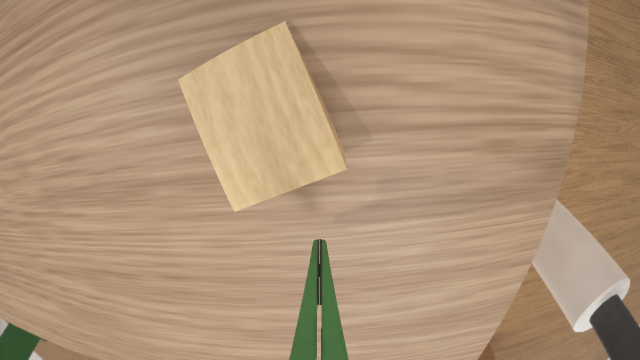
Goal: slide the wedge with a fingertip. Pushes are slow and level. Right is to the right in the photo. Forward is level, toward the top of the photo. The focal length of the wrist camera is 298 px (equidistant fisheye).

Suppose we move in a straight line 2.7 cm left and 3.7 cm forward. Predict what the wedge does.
It slides, and turns clockwise by about 10° (seen from above).
